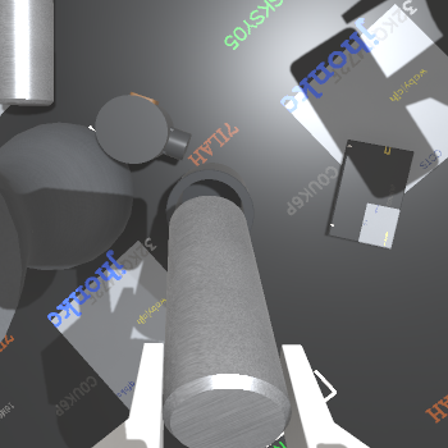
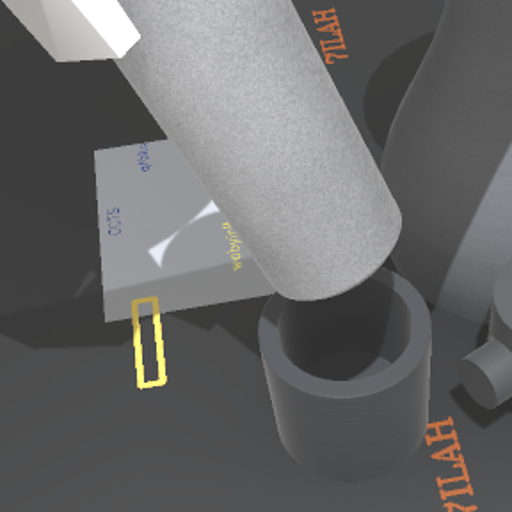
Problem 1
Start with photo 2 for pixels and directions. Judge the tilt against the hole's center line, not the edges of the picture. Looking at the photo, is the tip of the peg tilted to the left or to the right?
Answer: To the right.
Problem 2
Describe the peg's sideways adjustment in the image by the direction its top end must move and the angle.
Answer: Right, 22.3°
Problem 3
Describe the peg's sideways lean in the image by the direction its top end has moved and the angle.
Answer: Left, 22.3°
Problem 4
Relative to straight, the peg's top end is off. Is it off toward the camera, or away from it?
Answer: away
